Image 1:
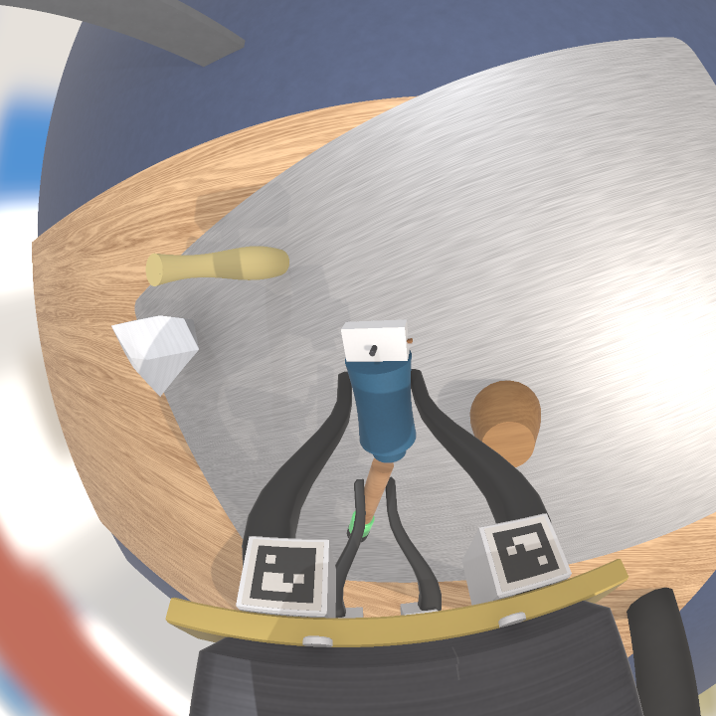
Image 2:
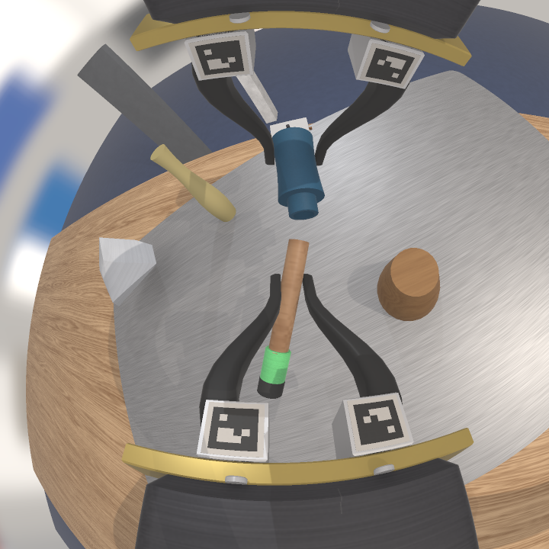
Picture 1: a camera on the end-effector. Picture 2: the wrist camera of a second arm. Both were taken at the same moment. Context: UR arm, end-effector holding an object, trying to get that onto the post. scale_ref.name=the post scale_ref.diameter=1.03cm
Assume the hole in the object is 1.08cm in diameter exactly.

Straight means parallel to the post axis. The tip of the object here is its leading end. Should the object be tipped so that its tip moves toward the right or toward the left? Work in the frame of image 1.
Its tip should move toward the left.

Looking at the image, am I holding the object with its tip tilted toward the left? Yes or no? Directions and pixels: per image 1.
No
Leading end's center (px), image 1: (389, 451)
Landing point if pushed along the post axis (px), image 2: (299, 240)
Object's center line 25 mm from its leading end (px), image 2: (297, 171)
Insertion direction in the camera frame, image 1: [-0.15, 0.81, 0.57]
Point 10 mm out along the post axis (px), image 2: (302, 221)

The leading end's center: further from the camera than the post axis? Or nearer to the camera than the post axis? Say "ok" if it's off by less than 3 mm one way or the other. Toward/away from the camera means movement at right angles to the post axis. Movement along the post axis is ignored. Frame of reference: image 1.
ok

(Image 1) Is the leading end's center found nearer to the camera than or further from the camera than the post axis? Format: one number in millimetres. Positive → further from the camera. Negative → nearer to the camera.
-2
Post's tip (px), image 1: (382, 464)
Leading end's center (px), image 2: (303, 215)
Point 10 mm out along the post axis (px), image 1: (387, 451)

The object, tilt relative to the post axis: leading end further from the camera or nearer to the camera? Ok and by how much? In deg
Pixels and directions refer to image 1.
Nearer, 2°
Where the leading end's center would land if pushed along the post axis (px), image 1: (383, 468)
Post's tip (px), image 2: (299, 241)

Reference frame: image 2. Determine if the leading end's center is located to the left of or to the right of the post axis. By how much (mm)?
0 mm

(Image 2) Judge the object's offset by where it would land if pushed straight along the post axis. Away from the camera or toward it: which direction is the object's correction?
Away from the camera.

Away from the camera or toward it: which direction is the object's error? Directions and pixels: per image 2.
Toward the camera.
